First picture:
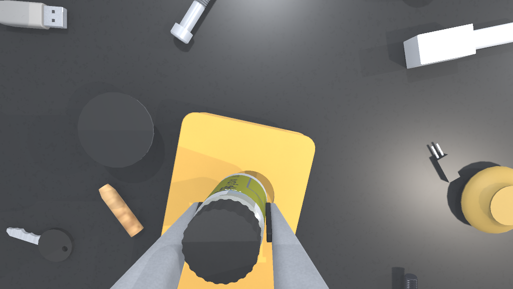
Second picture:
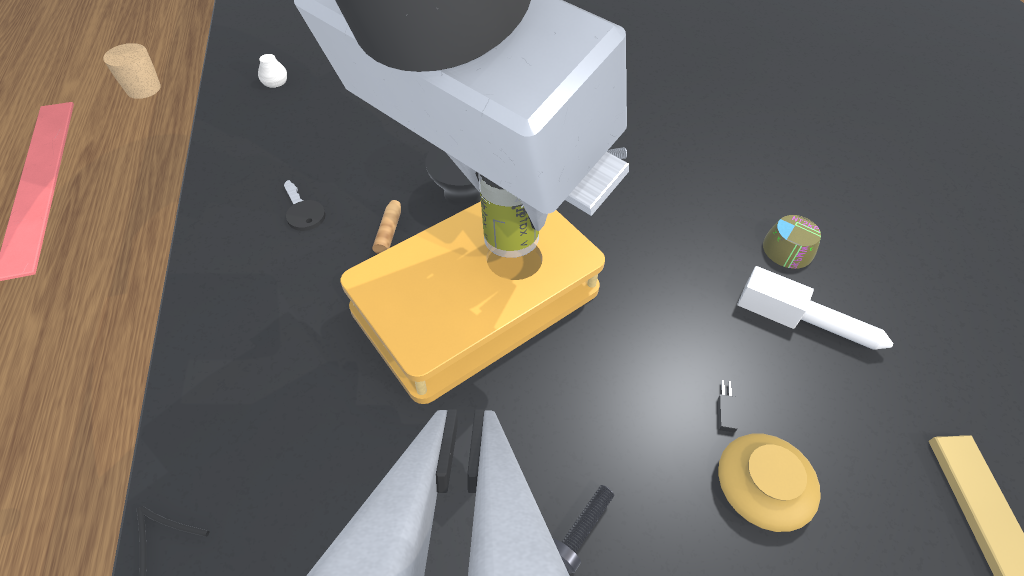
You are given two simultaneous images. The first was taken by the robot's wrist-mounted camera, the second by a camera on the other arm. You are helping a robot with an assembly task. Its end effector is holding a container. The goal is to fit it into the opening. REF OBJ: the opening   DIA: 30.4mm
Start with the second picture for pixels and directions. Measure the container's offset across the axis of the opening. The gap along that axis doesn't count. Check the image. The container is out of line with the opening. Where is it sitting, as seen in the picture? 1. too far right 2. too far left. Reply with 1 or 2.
2
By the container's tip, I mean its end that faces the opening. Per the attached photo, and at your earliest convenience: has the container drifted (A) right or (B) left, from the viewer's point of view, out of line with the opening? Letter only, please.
B
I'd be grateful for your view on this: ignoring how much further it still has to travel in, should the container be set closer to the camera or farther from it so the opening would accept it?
closer
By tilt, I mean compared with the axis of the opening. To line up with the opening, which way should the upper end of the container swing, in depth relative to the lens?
Toward the lens
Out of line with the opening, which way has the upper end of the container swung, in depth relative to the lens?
Away from the lens
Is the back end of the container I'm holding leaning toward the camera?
No.
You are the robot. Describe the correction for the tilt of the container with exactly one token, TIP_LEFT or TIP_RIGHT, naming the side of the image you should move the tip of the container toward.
TIP_LEFT
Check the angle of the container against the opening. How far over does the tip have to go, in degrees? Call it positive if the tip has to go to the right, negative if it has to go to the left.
-3°
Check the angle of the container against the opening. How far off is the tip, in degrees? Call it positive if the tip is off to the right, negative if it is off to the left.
+3°
